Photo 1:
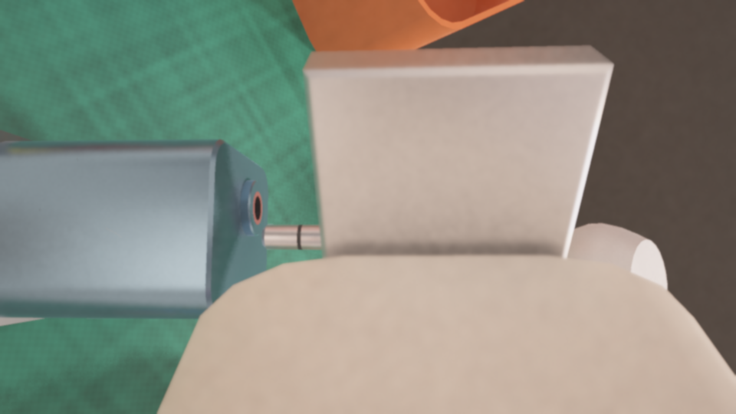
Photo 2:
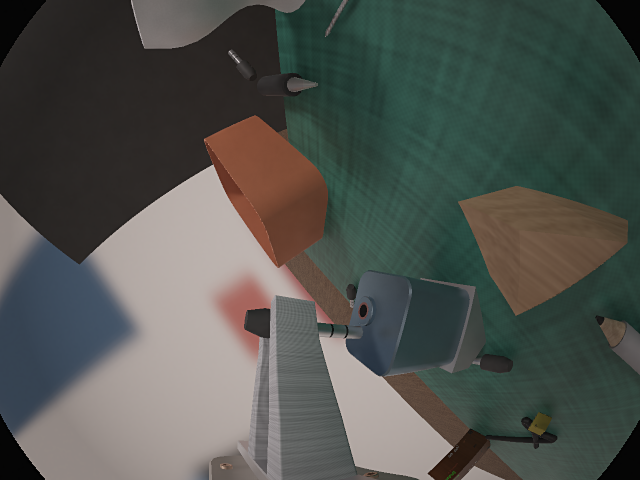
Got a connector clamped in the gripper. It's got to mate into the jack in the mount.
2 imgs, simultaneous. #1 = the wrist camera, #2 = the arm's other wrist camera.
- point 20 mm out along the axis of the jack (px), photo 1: x=329, y=207
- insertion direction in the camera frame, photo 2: [0.90, 0.24, 0.37]
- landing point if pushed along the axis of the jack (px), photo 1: x=246, y=236
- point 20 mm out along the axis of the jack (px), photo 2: x=328, y=306
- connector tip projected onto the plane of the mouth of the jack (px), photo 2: x=367, y=332
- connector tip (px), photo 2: x=360, y=332
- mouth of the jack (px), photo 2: x=363, y=310
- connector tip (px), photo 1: x=263, y=236
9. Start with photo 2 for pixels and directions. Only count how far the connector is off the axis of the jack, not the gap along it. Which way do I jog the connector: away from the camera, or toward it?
away
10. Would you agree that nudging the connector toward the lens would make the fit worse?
Yes
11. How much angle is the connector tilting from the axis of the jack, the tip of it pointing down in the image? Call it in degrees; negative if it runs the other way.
0
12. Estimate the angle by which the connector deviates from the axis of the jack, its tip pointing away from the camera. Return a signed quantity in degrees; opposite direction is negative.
1
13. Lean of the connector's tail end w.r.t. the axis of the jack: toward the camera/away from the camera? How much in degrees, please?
1 degree toward
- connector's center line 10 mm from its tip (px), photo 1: x=302, y=237
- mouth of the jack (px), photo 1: x=257, y=208
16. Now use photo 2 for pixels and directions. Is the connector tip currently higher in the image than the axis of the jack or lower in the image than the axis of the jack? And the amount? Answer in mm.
11.1 mm lower
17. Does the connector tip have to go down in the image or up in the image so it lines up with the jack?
up
